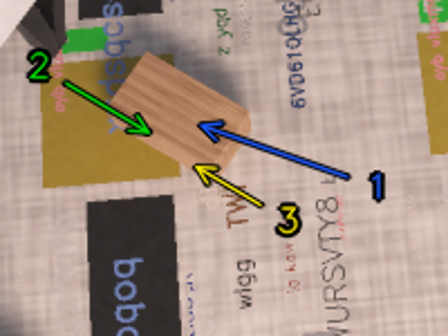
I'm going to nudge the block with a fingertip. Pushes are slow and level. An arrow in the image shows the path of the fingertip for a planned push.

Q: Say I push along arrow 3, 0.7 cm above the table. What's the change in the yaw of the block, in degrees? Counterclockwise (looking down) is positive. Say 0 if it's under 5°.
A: -9
